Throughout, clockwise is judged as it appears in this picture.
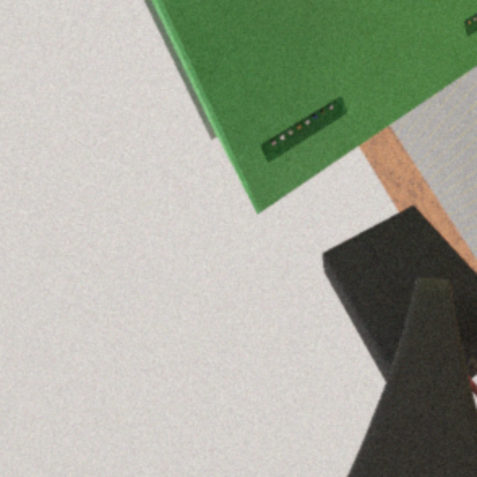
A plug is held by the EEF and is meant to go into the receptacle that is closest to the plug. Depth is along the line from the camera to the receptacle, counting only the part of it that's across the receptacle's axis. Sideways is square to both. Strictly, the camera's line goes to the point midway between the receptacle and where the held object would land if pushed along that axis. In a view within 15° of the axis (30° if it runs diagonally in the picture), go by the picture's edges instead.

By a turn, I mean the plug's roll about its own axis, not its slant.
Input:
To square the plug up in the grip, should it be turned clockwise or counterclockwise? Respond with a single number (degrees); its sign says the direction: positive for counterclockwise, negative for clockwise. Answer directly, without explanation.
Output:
0.2

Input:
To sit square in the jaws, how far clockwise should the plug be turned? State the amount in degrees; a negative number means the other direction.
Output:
-0.2
